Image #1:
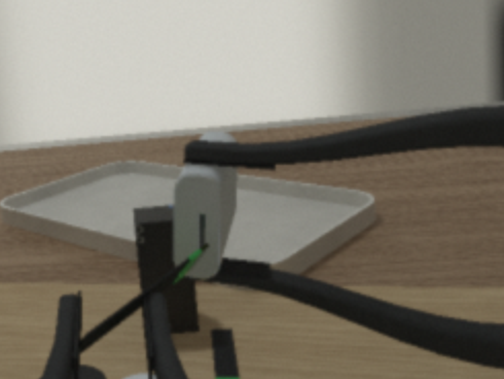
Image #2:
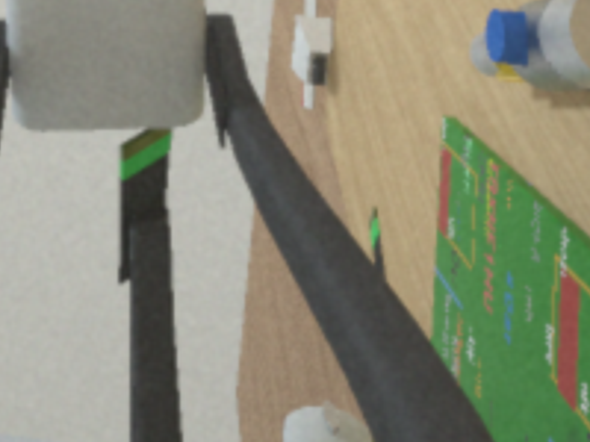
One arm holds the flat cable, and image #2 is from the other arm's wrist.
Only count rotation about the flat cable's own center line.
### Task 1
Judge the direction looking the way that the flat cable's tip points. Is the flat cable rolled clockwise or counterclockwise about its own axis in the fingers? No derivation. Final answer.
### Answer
clockwise
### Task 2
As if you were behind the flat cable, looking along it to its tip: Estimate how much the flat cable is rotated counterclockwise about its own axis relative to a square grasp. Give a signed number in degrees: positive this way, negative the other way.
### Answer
-32
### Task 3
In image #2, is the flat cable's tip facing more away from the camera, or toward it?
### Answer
toward
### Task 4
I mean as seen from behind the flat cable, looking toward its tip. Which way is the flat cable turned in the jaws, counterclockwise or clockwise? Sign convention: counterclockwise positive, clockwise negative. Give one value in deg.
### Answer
-32
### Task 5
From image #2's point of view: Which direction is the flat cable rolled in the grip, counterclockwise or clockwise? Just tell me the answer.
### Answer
counterclockwise
